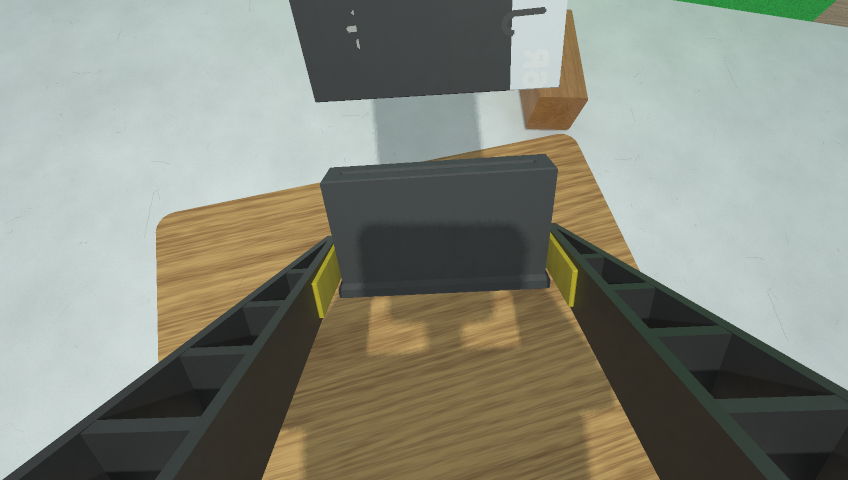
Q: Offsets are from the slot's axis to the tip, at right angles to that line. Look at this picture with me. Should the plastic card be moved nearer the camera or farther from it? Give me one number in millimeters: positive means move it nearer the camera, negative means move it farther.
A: -15 mm
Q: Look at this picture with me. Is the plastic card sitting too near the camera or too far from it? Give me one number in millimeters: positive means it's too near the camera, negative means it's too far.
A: +15 mm
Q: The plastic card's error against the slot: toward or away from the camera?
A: Toward
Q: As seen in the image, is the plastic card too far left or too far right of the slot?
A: Too far left
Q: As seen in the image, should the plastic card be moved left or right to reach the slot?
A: Right
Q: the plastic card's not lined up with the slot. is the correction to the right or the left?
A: to the right
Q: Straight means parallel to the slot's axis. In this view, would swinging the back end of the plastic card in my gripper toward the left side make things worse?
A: Yes
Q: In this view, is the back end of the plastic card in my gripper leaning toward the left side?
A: Yes
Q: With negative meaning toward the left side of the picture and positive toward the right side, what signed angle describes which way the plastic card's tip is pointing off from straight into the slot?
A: +2°
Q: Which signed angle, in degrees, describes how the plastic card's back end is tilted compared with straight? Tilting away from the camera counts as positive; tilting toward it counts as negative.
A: -3°
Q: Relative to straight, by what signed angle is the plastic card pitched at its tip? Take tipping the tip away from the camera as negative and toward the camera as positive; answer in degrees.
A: -3°
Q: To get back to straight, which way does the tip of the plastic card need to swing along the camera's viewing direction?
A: Toward the camera
